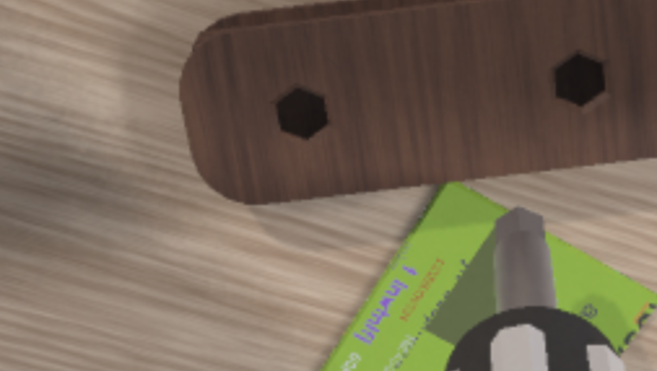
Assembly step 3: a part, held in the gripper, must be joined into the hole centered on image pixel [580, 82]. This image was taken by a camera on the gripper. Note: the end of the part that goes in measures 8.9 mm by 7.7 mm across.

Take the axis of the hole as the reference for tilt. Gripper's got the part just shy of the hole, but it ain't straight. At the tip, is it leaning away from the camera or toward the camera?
Toward
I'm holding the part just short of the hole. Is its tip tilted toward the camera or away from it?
Toward the camera.
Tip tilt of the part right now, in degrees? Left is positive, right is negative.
-2°
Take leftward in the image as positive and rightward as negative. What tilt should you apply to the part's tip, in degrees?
2°
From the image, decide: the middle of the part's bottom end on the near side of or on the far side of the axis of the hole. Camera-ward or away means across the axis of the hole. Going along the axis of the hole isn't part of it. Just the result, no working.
far side
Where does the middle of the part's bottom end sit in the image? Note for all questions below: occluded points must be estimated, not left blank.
[519, 229]
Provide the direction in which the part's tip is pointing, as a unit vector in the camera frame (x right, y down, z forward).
[0.00, -0.47, 0.88]
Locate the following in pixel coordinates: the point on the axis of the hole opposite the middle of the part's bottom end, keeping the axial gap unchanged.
[589, 106]
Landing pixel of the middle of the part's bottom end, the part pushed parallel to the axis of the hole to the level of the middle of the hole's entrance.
[514, 200]
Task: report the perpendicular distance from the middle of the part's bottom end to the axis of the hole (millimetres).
23
